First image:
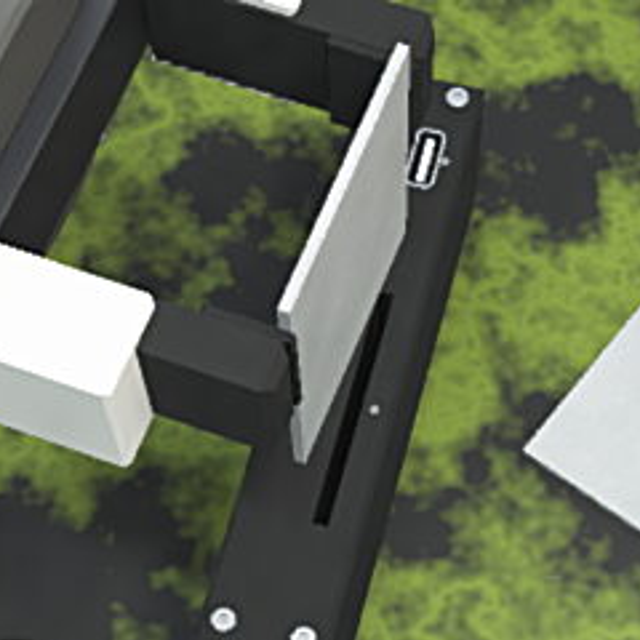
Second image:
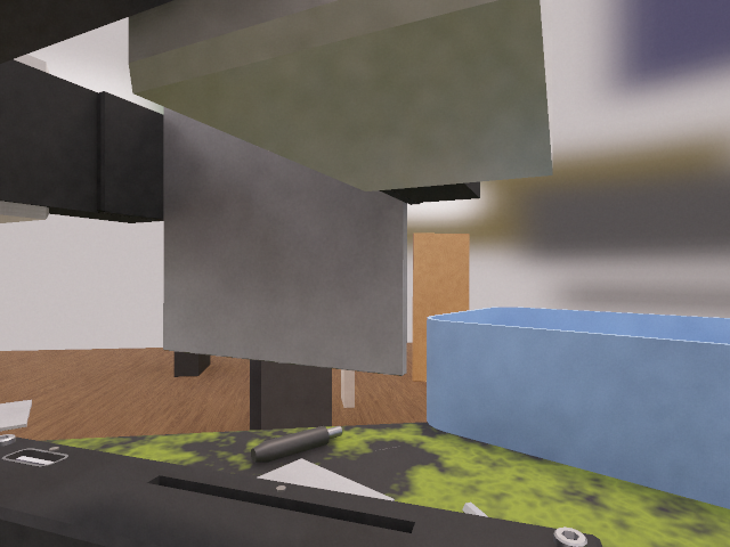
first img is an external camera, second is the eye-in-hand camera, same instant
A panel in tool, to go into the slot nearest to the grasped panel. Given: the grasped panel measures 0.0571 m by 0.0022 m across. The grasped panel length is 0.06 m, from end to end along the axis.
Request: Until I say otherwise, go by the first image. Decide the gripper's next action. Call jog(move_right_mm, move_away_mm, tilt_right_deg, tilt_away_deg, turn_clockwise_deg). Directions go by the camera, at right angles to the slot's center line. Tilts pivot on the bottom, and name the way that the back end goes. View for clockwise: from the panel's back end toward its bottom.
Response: jog(0.1, 0.0, 0, 0, -7)
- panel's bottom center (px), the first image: (351, 343)
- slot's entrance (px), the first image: (354, 406)
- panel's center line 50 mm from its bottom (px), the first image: (346, 205)
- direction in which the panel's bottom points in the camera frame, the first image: [0.03, 0.33, 0.94]
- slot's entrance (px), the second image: (269, 500)
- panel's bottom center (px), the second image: (269, 360)
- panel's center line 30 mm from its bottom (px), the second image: (270, 211)
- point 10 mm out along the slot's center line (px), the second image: (269, 451)
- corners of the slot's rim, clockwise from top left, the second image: (146, 482), (159, 475), (415, 522), (411, 533)
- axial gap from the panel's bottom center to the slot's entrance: 28.2 mm
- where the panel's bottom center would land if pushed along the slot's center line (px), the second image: (269, 501)
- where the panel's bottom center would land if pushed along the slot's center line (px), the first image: (353, 405)
